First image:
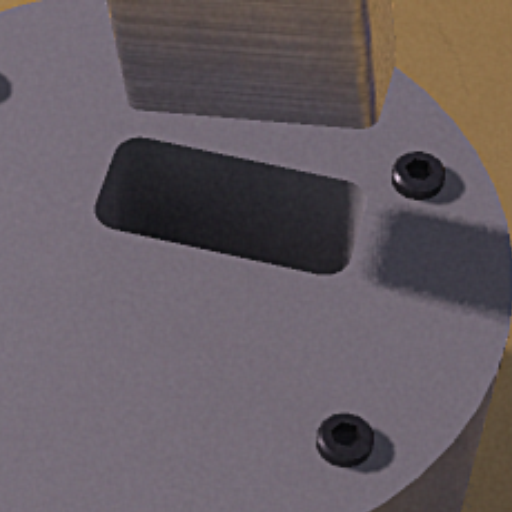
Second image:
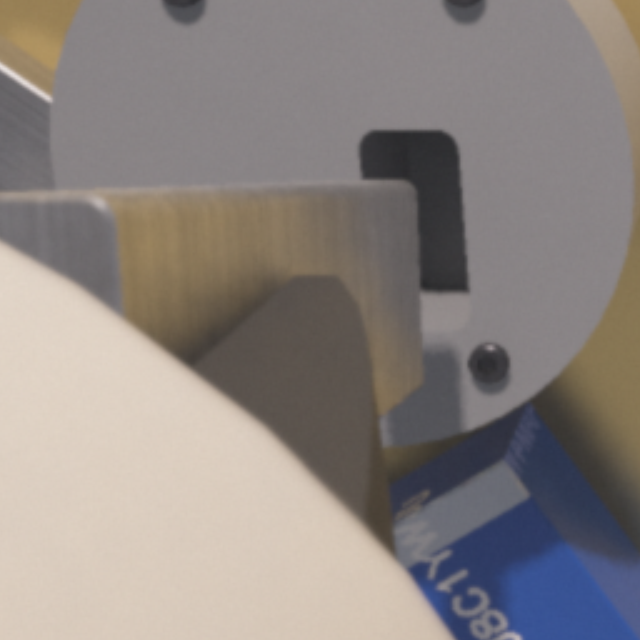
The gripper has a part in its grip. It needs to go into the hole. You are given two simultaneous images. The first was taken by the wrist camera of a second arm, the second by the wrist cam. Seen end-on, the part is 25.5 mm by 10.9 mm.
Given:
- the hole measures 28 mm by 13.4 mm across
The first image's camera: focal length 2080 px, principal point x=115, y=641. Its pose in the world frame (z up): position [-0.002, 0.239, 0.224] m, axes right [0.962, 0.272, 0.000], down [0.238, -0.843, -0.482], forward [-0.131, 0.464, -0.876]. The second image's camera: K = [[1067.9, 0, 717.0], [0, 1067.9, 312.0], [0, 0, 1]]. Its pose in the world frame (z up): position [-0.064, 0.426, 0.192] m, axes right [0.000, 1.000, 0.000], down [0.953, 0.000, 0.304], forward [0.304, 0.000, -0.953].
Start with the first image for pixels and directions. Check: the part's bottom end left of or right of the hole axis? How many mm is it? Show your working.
Tip at x=261, y=82, hole at x=230, y=204
Gap along the axis ≈ 18.8 mm
Pushed straight in, it lands at x=250, y=208
Its miss has a component of 20.0 px right
Scale that way ≈ 9.34 px/mm
Offset = 20.0 / 9.34 = 2.1 mm
=> right, 2.1 mm
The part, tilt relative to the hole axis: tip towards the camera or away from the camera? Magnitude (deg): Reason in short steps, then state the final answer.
If it were straight, the part would be seen about 44° from end-on
It's seen about 47° from end-on
Its back end leans 47 - 44 = 3° away from the camera, so its tip points towards the camera
=> towards, 3°
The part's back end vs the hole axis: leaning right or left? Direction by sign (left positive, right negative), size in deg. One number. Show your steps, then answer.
Tip at x=261, y=82
10 mm back along its center line: x=250, y=4
If it were straight, that would be at x=267, y=7
The difference has a component of 17.7 px left
At about 10.54 px/mm, that's 17.7 / 10.54 = 1.7 mm
Its back end leans asin(1.7 / 10) = 10° that way, so its tip points right
=> 10
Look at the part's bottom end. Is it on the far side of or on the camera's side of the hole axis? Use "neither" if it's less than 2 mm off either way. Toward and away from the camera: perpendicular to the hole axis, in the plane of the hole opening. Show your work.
The first image: tip at x=261, y=82, hole at x=230, y=204
The second image: tip at x=375, y=287, hole at x=416, y=233
Let g be the gap along the axis, d the offset away from the first image's camera, and s the offset to the right in the first image
s ≈ 2.1 mm
In the first image it looks 12.0 mm out along the axis: 0.65 g + 0.76 d - 0.01 s = 12.0
In the second image it looks 7.9 mm out along the axis: 0.35 g - 0.82 d + 0.45 s = 7.9
Solving: g = 19.0 mm, d = -0.4 mm
=> neither
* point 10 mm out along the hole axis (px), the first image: x=235, y=140
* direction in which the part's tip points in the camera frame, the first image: [0.16, 0.52, 0.84]
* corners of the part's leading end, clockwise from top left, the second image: x=324, y=180, x=416, y=180, x=425, y=392, x=335, y=392
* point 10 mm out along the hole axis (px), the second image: x=394, y=251
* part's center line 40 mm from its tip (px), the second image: x=222, y=342
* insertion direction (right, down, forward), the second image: [0.00, -0.30, 0.95]
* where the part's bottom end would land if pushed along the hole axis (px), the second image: x=417, y=248
